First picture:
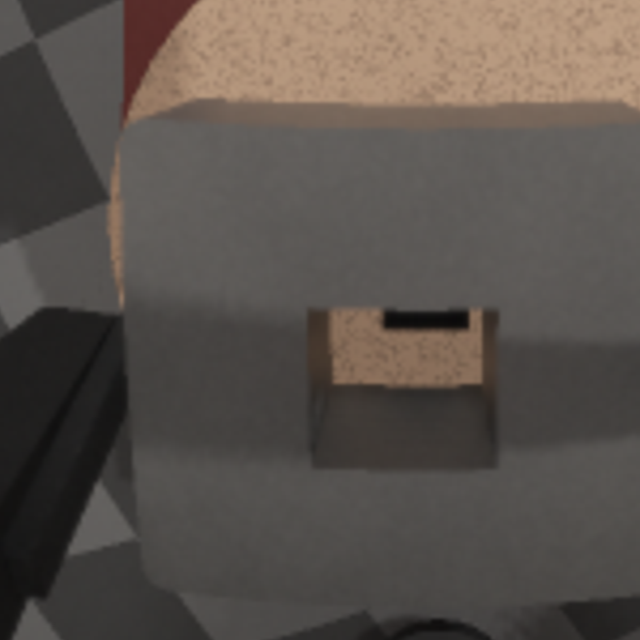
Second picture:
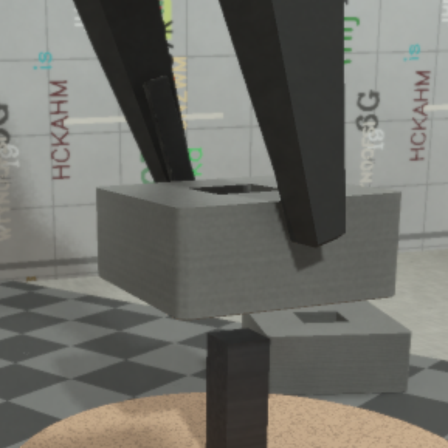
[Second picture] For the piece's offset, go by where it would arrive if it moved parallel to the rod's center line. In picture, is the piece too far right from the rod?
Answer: No
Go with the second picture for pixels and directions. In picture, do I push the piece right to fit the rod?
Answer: Yes
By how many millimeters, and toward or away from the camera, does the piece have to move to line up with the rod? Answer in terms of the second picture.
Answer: 1.6 mm toward the camera.
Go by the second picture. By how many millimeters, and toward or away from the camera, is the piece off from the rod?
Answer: 1.6 mm away from the camera.
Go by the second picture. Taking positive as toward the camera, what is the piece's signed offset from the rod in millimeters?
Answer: -1.6 mm
